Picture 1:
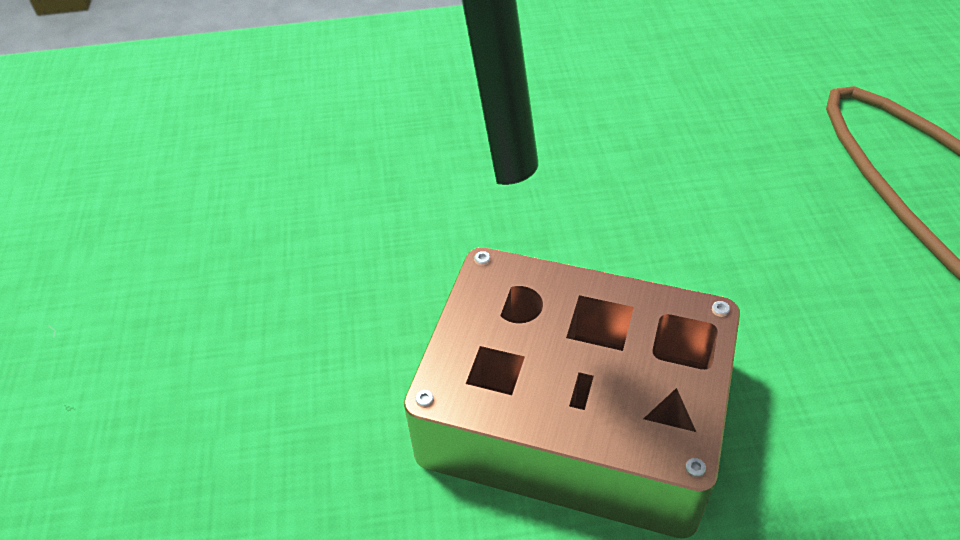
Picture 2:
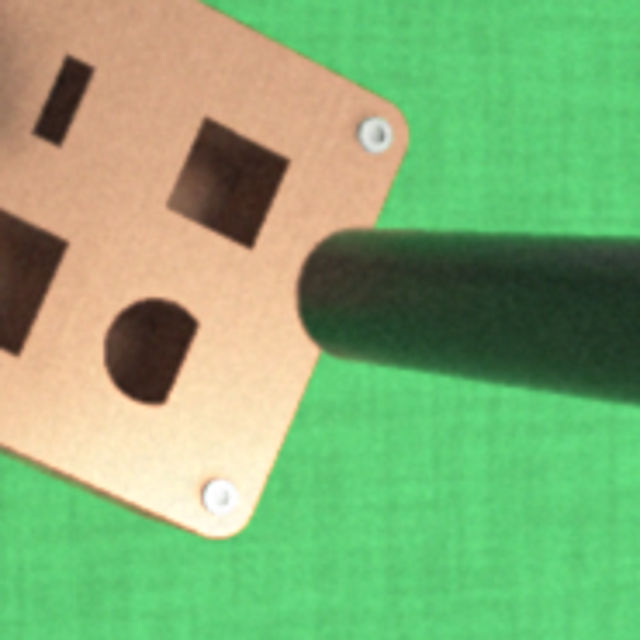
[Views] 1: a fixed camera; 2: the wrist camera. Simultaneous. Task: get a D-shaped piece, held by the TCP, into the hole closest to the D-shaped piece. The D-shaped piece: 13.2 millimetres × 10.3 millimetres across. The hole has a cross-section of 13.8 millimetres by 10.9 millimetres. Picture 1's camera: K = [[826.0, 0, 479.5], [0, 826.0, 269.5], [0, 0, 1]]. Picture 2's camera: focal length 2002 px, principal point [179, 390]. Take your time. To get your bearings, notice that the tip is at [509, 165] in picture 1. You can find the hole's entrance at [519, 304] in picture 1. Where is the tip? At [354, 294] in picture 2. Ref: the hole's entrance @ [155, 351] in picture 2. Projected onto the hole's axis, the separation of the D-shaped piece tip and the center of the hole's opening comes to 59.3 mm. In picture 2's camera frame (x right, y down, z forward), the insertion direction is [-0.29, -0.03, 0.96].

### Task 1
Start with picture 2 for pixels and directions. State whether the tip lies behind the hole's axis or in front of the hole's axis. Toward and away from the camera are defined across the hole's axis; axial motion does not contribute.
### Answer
Behind
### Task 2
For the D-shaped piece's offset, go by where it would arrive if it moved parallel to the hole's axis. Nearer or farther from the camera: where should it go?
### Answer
nearer
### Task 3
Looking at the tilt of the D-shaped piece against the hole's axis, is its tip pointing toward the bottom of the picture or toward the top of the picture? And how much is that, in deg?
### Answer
4 degrees up
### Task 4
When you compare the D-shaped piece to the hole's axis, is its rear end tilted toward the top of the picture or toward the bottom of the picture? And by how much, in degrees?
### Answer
4 degrees down
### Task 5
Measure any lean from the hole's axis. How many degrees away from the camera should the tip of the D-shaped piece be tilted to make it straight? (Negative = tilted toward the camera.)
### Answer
7°
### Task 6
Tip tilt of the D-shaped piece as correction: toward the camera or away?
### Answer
As correction, the tip should be tilted 7° away from the camera.
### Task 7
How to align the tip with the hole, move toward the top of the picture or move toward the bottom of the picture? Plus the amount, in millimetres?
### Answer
6.3 mm down
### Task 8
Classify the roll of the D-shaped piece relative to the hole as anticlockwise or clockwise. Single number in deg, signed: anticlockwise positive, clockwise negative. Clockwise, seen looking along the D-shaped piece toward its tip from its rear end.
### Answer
24
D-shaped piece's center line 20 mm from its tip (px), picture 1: [497, 92]
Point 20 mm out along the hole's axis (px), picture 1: [519, 258]
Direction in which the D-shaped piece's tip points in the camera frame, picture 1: [0.16, 0.68, 0.72]
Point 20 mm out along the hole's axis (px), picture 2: [203, 353]
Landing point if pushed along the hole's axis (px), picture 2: [178, 301]
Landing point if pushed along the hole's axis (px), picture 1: [511, 323]
